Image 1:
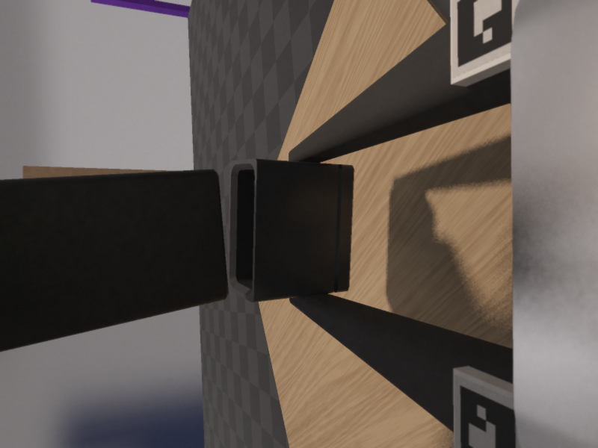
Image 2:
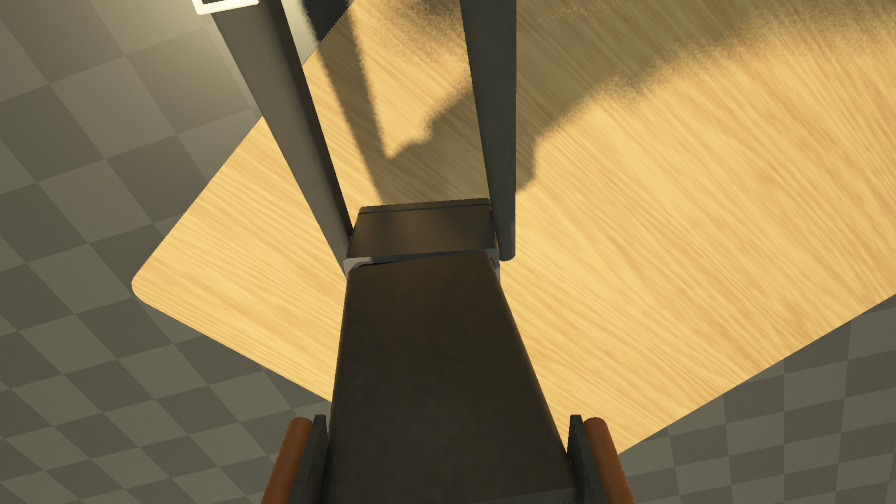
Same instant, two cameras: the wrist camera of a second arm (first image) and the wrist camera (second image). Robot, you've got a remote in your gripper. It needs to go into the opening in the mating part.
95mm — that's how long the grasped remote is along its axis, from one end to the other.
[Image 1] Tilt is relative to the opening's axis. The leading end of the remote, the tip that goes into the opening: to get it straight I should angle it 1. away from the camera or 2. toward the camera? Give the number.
2
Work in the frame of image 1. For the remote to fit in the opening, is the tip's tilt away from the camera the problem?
Yes
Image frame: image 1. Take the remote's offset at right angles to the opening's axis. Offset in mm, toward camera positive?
9.3 mm
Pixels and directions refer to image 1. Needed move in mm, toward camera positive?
-9.3 mm
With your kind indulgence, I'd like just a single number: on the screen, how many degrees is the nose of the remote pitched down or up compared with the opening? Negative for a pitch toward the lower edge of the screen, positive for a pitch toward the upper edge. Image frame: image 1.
+5.9°
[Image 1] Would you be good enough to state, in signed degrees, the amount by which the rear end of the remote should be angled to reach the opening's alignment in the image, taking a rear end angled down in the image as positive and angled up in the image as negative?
-5.9°
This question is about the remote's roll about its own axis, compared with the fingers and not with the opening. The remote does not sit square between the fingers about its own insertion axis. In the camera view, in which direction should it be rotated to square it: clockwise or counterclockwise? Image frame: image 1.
Clockwise
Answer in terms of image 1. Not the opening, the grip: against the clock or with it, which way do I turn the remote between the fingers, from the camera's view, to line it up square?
with
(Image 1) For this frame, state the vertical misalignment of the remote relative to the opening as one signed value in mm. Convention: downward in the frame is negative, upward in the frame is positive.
-1.4 mm
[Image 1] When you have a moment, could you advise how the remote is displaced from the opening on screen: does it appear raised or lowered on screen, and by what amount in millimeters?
Lowered, 1.4 mm
